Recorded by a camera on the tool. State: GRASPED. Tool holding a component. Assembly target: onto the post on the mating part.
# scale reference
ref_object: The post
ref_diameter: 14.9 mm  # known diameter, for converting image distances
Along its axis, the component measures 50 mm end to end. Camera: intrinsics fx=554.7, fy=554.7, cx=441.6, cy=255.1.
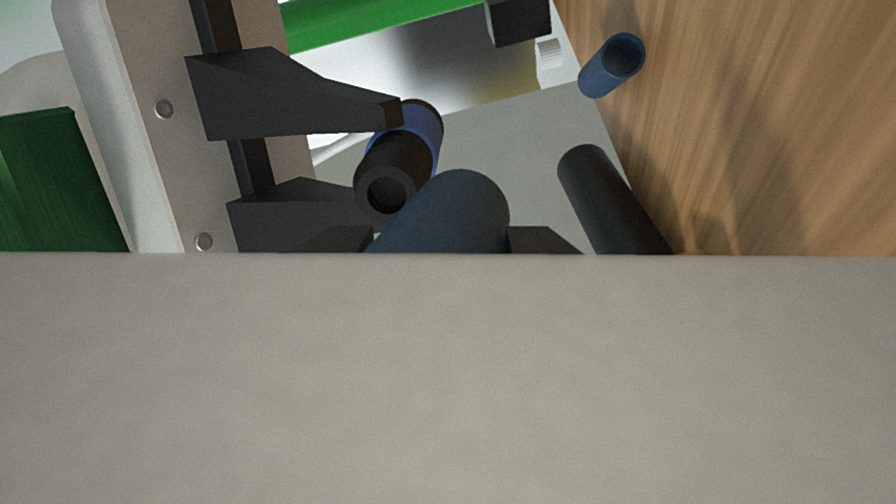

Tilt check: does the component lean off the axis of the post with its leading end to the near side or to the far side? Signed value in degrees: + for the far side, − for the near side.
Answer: 5
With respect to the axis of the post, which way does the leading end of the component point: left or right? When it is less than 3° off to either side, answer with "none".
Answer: right
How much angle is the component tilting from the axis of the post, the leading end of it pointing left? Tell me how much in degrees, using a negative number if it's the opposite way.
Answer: -7
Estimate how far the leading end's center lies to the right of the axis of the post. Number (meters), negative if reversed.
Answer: 0.0143
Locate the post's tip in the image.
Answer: (386, 195)
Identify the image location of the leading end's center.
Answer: (460, 217)
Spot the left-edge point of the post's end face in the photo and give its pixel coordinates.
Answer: (356, 189)
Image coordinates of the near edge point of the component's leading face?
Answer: (472, 170)
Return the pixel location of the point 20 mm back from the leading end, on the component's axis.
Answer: (446, 249)
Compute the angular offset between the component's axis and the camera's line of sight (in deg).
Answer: 15°
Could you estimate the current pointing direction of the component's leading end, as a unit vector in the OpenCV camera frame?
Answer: [0.14, -0.31, 0.94]
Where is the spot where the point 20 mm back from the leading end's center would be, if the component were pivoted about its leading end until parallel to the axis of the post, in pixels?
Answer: (459, 264)
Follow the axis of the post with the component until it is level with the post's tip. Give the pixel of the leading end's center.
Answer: (461, 212)
